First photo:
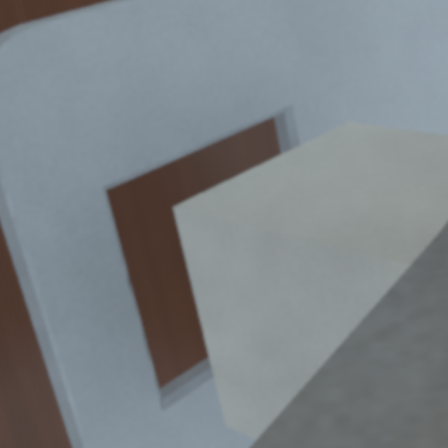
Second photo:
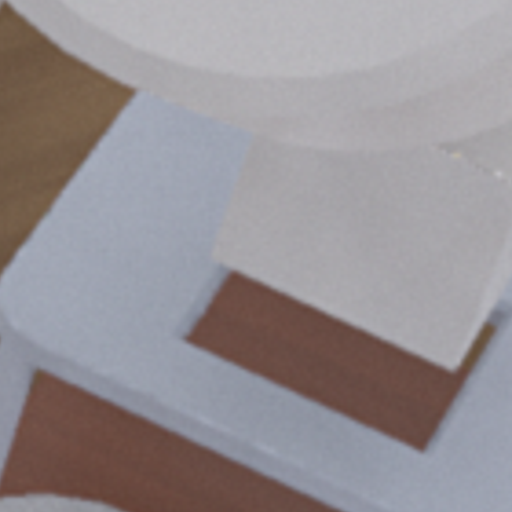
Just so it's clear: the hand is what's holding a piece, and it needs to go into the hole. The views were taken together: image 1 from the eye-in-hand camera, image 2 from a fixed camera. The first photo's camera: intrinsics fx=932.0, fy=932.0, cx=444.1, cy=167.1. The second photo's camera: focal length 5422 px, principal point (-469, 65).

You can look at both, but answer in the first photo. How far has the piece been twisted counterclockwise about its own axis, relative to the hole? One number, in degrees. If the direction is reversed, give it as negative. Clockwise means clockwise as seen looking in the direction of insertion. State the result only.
0
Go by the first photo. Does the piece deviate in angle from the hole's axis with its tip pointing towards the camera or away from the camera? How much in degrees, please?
0°
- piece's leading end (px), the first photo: (289, 267)
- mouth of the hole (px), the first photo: (230, 250)
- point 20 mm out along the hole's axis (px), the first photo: (331, 278)
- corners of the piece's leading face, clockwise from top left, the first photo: (172, 207), (348, 121), (379, 312), (225, 425)
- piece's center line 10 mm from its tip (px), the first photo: (343, 281)
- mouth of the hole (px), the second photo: (347, 320)
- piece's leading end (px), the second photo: (375, 245)
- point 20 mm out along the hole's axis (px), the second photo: (393, 196)
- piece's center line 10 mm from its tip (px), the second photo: (399, 182)
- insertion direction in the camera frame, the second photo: [-0.18, 0.77, 0.61]
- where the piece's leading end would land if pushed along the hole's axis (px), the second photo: (347, 320)
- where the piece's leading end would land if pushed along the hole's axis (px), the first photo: (230, 250)
